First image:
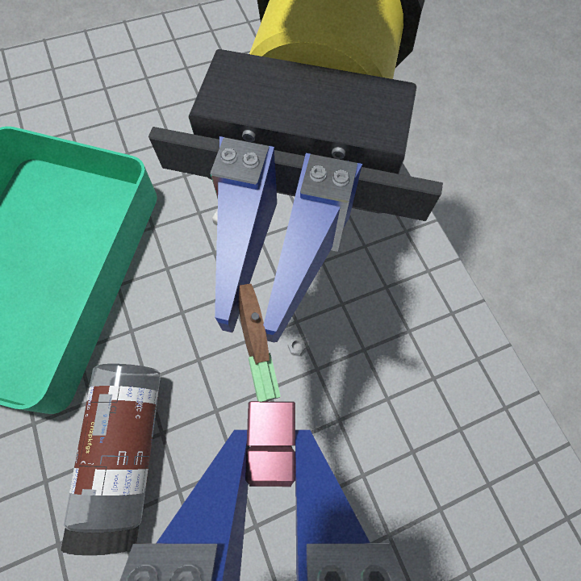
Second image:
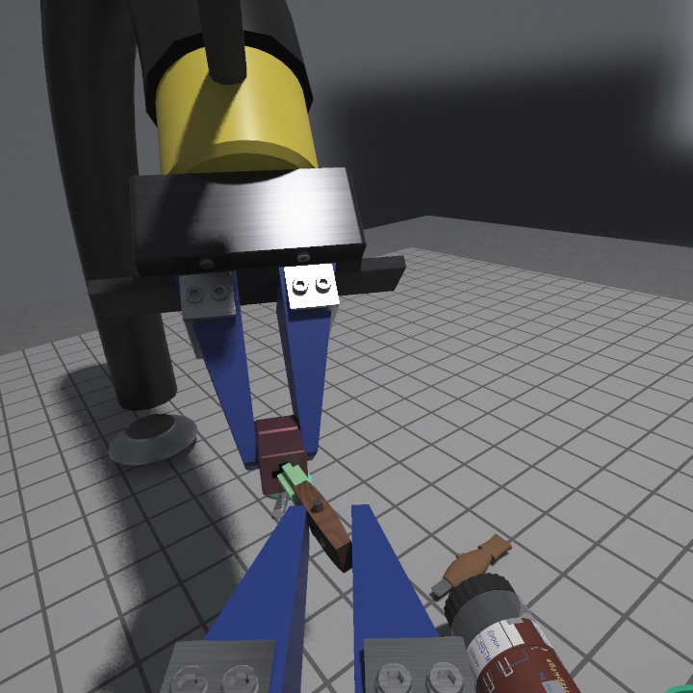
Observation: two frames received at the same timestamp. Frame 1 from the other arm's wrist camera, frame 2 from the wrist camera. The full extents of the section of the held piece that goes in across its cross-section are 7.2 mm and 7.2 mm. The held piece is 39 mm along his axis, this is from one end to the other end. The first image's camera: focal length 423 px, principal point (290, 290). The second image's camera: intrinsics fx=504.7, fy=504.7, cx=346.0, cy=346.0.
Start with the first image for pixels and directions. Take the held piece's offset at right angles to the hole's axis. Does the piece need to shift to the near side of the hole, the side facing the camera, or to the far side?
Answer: far

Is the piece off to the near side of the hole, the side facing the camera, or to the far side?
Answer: near

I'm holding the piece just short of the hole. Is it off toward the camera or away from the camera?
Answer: It's off toward the camera.

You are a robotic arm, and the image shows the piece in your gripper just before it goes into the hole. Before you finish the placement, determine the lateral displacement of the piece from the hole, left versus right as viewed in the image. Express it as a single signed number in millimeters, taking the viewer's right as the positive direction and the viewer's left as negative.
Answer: -1 mm

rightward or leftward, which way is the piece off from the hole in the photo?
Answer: leftward

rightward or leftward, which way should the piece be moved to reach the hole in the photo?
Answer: rightward

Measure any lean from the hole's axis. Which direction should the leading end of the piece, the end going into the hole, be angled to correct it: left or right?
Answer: left
